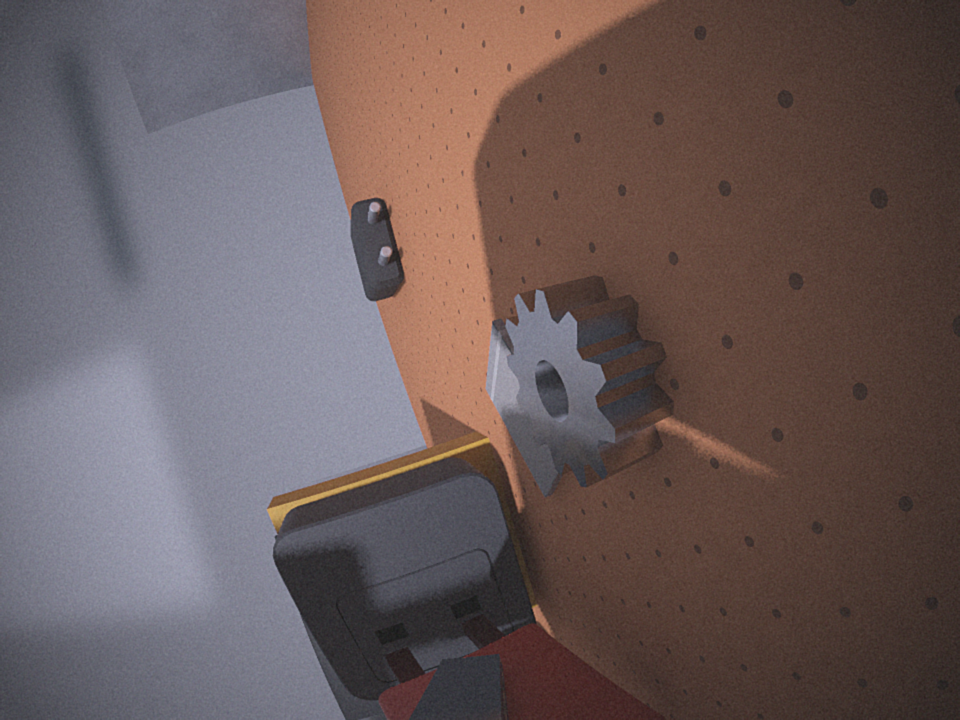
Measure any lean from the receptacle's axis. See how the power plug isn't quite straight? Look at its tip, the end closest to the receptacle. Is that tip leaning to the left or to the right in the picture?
Left

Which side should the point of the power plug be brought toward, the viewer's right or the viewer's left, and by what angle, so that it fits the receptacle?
The viewer's right, 11°

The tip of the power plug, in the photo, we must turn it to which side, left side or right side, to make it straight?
right

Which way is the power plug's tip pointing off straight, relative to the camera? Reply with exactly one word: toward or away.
toward

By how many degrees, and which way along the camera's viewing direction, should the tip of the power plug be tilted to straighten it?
5° away from the camera

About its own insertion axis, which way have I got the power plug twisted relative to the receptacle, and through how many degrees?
Clockwise, through 5 degrees.

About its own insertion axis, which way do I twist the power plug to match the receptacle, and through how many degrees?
Counterclockwise, through 5 degrees.
